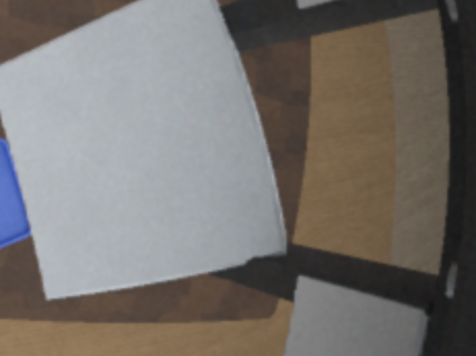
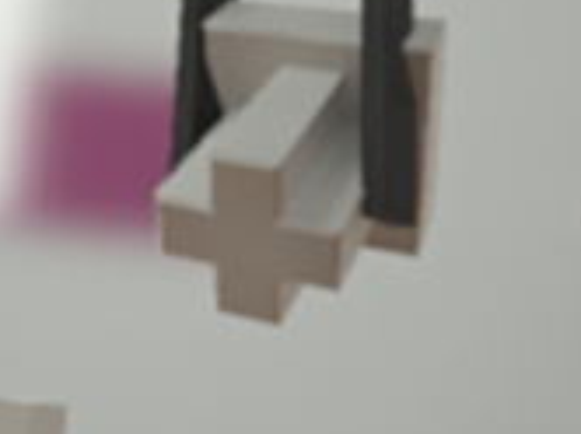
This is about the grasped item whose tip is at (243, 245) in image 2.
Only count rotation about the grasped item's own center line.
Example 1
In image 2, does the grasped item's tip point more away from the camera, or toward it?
Toward
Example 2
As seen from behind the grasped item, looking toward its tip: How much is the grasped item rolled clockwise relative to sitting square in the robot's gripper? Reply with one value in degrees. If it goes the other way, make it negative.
-17
